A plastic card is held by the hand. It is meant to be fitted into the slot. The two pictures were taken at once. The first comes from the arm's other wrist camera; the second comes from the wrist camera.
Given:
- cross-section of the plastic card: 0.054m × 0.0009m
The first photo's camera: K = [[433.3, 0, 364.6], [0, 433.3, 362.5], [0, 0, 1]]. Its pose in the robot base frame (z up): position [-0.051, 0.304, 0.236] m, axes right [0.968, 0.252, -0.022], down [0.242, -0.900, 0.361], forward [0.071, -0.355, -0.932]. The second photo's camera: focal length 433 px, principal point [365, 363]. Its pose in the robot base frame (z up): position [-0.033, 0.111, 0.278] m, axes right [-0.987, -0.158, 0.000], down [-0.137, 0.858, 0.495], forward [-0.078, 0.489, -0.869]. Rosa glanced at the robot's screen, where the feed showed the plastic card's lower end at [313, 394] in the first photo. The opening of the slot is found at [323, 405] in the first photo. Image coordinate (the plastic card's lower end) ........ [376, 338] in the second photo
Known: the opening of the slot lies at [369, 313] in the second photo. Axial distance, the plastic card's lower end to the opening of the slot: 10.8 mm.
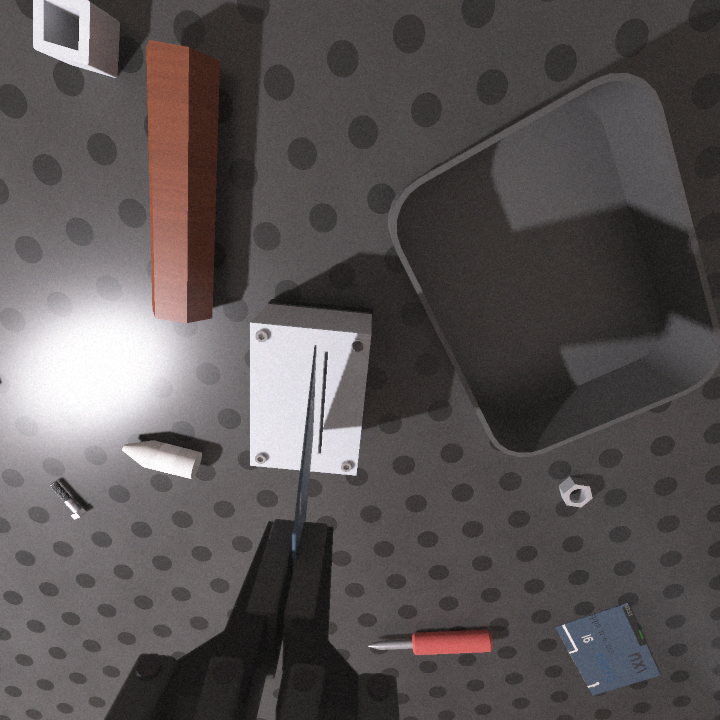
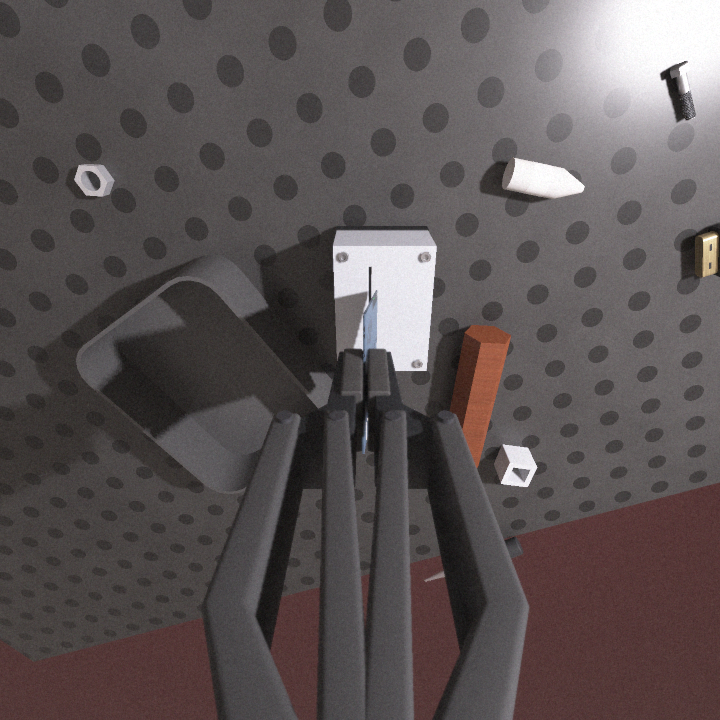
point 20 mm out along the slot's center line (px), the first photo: [317, 425]
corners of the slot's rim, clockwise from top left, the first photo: [325, 353], [328, 354], [321, 451], [318, 451]
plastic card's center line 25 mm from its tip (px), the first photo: [309, 435]
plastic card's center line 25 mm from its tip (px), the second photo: [373, 349]
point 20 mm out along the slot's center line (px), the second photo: [369, 329]
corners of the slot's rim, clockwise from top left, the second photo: [368, 268], [371, 268], [370, 354], [368, 354]
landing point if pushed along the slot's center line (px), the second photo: [375, 330]
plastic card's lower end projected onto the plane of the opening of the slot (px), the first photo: [316, 384]

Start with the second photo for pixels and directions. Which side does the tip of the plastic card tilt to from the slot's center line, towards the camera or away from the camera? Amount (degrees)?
14.7° away

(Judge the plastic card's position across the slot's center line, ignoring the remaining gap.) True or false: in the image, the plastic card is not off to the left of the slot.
True

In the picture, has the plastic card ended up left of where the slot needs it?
No

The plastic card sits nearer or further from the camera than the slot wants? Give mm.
Further, 10 mm.

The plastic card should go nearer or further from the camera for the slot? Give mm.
Nearer, 10 mm.

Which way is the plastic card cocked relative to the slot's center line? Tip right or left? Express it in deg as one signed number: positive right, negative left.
3.8

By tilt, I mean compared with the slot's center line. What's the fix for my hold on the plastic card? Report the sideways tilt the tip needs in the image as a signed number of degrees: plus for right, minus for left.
-3.8°
